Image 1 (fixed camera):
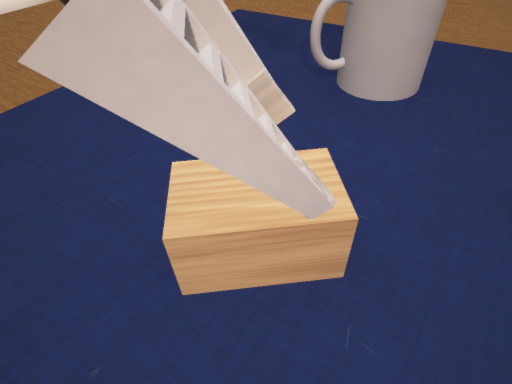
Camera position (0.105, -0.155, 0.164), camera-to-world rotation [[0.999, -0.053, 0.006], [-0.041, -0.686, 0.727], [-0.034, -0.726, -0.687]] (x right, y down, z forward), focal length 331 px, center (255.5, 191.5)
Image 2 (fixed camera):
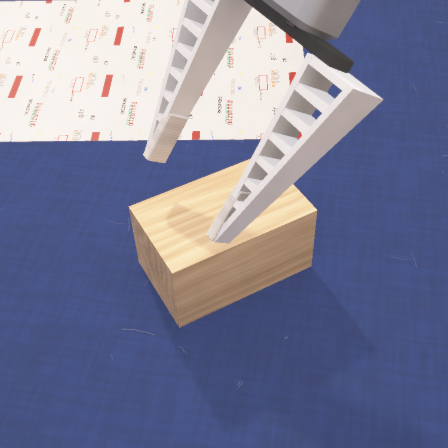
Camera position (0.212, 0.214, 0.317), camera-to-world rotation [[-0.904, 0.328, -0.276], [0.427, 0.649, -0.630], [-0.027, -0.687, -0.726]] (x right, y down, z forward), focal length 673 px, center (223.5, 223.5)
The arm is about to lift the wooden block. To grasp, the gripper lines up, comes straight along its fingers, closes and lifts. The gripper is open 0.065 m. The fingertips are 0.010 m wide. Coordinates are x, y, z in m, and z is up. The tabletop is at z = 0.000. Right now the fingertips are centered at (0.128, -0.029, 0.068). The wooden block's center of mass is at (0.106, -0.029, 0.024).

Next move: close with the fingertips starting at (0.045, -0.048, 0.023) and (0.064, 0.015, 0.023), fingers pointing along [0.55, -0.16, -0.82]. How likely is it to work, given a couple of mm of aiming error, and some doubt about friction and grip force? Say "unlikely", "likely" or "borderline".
unlikely
